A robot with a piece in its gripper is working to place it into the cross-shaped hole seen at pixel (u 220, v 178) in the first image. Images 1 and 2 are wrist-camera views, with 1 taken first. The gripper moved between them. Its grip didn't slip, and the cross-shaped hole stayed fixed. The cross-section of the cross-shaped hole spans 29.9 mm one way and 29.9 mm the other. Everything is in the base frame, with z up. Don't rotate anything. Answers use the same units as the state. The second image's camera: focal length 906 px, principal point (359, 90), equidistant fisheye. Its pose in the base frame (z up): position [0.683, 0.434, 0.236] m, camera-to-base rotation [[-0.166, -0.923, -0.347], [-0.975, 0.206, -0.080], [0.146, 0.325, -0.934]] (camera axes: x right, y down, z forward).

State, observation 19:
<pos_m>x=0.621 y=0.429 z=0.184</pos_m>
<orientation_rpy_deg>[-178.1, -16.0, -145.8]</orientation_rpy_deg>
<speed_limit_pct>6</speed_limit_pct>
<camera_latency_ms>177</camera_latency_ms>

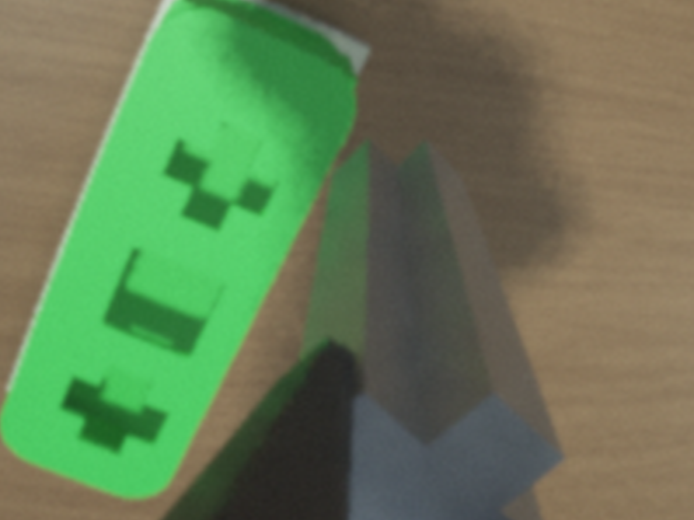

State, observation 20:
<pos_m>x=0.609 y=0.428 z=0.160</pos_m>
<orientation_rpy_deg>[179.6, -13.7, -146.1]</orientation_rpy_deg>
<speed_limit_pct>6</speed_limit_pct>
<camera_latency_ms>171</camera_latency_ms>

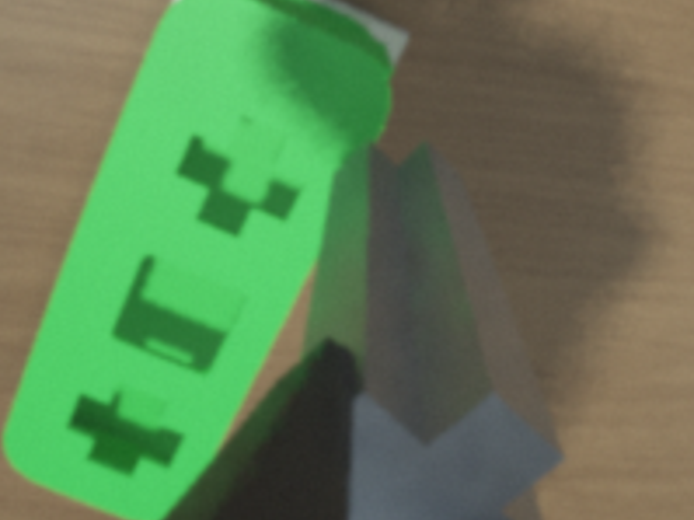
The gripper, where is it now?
x=0.609 y=0.428 z=0.160
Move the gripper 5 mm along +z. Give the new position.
x=0.609 y=0.428 z=0.165
